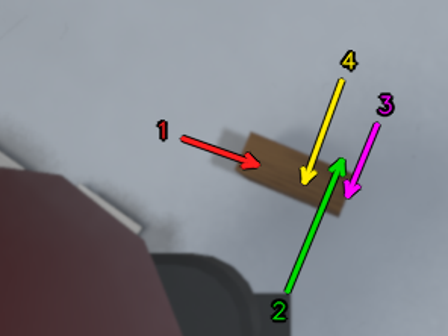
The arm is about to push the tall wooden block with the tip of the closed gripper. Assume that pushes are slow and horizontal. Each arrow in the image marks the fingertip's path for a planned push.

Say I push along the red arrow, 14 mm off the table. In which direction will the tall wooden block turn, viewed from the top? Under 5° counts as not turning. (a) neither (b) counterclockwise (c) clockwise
a
